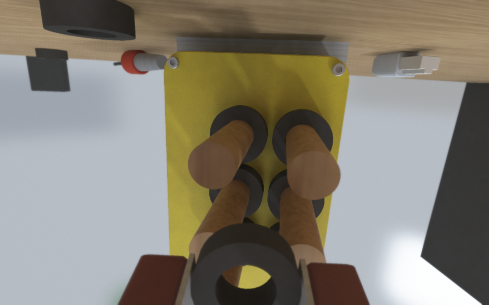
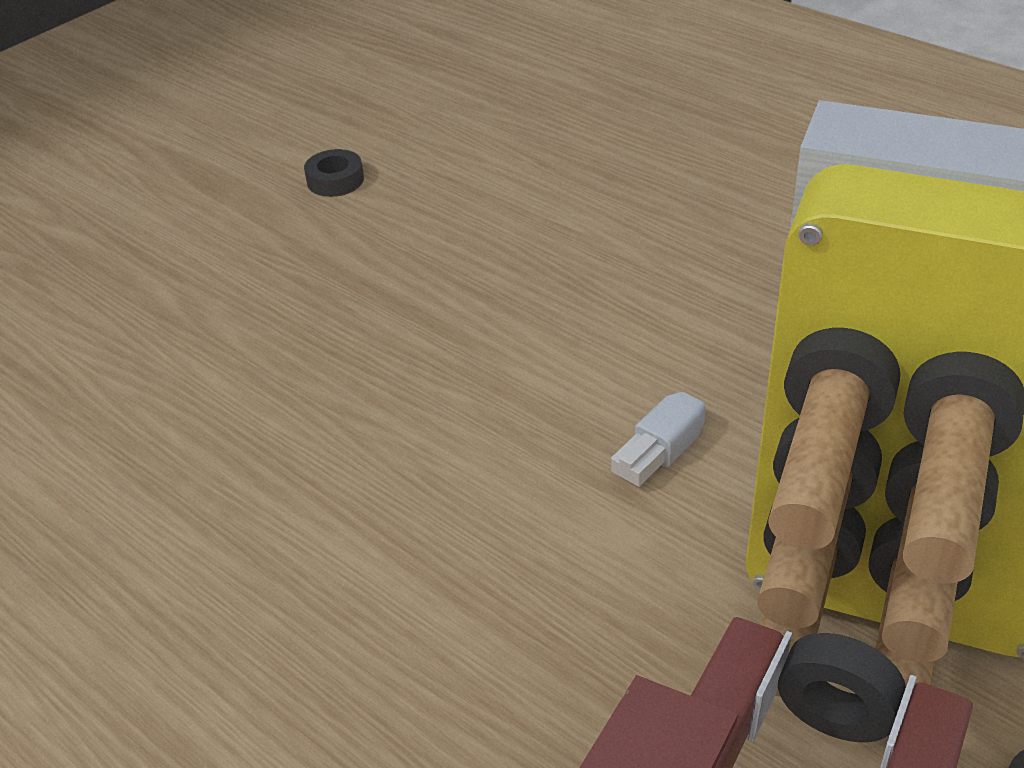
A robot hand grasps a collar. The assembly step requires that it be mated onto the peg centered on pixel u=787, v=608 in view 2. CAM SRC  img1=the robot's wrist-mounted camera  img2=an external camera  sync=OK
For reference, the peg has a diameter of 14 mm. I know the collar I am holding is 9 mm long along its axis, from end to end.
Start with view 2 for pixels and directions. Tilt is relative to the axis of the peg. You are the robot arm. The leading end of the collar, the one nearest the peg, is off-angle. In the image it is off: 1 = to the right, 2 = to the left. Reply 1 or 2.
1
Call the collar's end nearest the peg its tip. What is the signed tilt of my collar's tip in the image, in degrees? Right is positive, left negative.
6°
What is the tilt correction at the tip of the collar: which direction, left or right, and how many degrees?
Left, 6°
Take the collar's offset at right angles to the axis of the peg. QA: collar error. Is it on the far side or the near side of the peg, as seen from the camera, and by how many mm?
Far side, 4.2 mm
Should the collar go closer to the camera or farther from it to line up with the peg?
Closer
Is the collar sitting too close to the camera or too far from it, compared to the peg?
Too far
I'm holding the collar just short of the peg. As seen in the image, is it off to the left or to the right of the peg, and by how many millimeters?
To the right, 15.8 mm
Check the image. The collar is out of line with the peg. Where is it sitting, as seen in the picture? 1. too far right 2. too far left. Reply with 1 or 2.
1
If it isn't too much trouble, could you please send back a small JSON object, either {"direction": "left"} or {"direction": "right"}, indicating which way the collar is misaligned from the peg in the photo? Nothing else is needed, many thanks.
{"direction": "right"}
